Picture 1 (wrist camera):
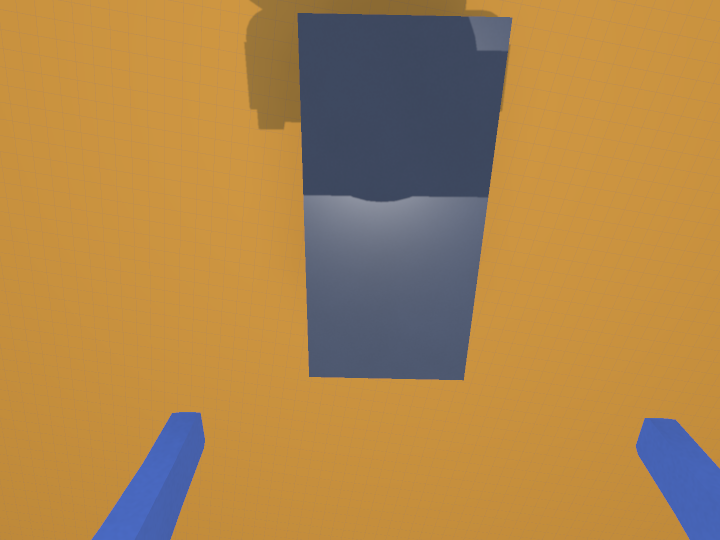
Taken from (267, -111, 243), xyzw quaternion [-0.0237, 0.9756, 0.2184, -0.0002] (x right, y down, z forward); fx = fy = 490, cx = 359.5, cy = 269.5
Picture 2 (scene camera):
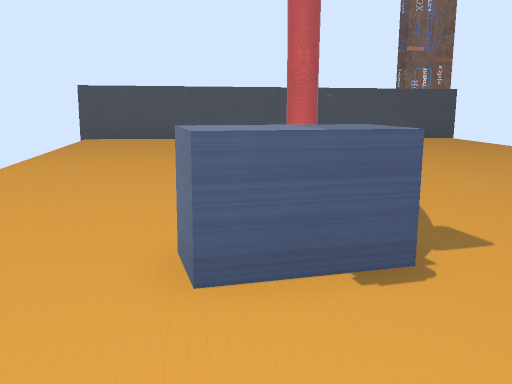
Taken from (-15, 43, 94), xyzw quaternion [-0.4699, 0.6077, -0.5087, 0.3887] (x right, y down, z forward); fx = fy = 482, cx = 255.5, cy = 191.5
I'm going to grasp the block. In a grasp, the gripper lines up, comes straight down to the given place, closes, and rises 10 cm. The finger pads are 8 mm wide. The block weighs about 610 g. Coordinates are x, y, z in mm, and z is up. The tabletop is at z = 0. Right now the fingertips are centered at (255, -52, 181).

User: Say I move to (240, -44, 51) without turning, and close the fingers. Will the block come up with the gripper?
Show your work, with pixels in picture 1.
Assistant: Open fingertips: (335, 220) and (512, 222)
Their height above the table: 51 mm
Way in: a finger hits the block at (322, 255).
Answer: No.
